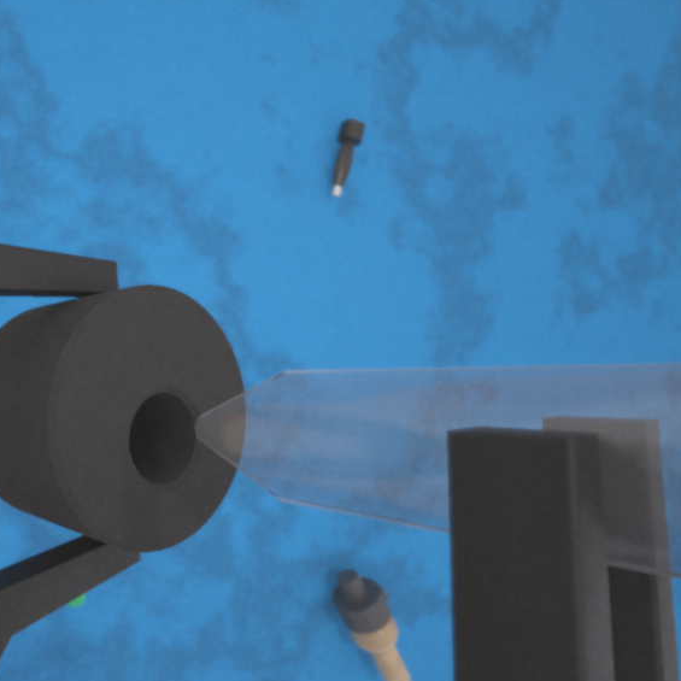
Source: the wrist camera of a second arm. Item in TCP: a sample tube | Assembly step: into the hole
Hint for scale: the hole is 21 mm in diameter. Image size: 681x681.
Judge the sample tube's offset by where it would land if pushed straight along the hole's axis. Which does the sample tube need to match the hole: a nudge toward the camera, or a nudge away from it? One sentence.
It needs a nudge away from the camera.
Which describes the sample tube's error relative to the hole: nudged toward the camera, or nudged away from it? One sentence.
It's nudged toward the camera.
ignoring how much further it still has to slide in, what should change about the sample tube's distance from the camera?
make it farther
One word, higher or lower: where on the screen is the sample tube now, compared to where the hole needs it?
higher
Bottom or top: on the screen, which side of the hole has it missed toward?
top
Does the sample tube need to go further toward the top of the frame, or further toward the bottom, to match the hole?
Further toward the bottom
